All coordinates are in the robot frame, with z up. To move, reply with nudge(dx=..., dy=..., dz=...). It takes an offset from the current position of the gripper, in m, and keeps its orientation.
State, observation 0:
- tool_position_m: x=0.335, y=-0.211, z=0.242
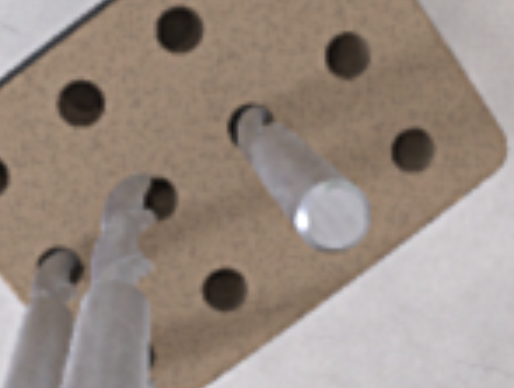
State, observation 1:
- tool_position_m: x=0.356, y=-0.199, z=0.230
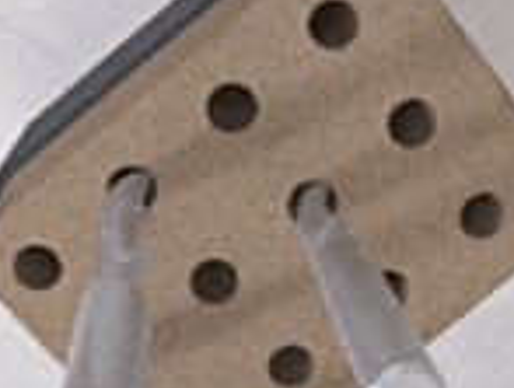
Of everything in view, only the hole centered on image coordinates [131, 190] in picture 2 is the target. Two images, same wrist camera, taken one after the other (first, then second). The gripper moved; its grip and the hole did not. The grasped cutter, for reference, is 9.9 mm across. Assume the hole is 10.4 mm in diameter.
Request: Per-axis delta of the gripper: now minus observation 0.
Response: x=0.021, y=0.012, z=-0.012
